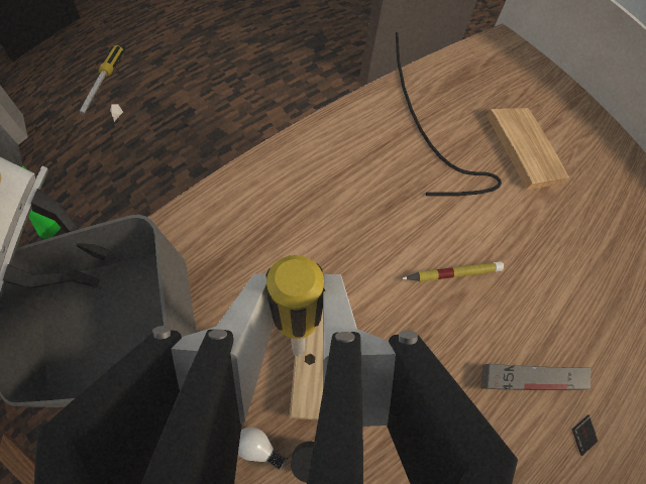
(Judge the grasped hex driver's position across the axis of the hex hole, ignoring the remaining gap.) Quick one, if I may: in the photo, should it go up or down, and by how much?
Down, 3 mm
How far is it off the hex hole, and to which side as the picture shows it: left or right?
8 mm to the left
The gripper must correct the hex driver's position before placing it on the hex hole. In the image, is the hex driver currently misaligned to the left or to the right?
To the left
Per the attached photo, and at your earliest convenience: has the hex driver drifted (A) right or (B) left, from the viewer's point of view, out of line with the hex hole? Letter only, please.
B
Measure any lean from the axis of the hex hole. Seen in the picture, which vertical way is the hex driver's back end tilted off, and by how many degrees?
Up, 6.2°
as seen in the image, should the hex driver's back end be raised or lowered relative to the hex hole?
it should be lowered.
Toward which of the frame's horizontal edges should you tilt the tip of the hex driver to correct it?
Toward the top edge
